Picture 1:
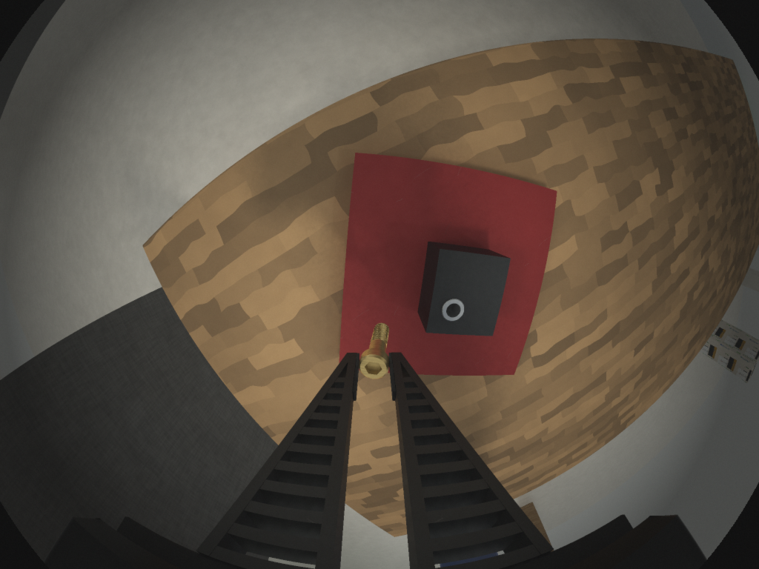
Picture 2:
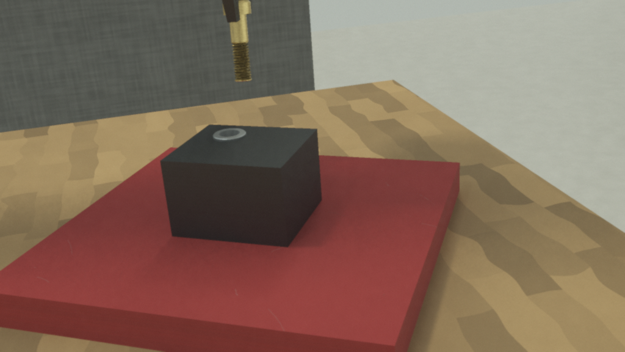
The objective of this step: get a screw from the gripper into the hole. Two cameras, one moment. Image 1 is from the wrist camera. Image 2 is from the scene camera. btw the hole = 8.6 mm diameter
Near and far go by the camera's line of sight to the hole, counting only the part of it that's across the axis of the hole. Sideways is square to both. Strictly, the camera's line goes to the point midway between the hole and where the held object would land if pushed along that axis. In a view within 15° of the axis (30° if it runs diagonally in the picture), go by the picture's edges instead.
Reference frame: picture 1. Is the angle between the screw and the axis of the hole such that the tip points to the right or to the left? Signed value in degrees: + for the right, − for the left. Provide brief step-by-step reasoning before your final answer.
Tip at (381, 329)
30 mm back along its center line: (374, 361)
If it were straight, that would be at (383, 359)
The difference has a component of 8.7 px to the left
At about 2.34 px/mm, that's 8.7 / 2.34 = 3.7 mm
Its back end leans asin(3.7 / 30) = 7° that way, so its tip points to the right
Final answer: +7
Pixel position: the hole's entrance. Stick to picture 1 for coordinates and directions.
(453, 310)
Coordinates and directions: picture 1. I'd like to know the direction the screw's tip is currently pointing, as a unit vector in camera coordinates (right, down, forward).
[0.12, -0.29, 0.95]
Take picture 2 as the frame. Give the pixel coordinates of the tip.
(243, 80)
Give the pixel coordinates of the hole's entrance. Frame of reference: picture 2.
(229, 133)
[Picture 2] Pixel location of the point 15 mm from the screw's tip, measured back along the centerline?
(240, 47)
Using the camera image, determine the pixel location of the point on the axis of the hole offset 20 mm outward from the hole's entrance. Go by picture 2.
(223, 85)
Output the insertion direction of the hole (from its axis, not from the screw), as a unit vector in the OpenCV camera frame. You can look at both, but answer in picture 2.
[0.06, 0.92, 0.39]
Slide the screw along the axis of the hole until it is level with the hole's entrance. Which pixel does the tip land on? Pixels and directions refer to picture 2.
(245, 103)
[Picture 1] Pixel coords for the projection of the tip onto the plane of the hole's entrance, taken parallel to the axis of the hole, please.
(381, 320)
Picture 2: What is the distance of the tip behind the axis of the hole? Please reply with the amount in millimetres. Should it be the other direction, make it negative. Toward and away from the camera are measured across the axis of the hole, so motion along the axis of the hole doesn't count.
+40.5
